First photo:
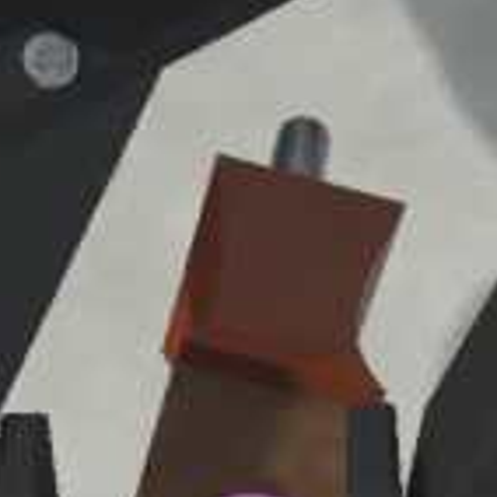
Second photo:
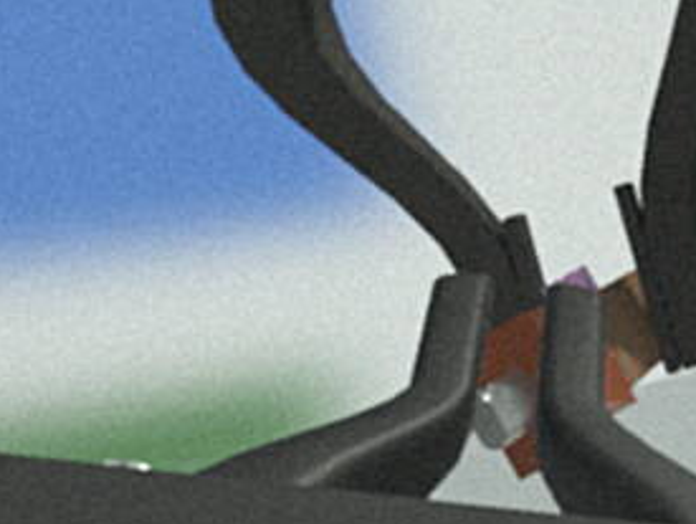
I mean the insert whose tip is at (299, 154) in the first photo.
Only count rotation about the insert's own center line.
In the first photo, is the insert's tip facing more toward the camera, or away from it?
Away
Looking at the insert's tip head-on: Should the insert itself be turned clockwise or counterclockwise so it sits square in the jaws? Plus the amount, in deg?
Clockwise, 15°
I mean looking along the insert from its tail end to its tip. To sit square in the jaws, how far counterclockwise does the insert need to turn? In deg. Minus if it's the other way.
+15
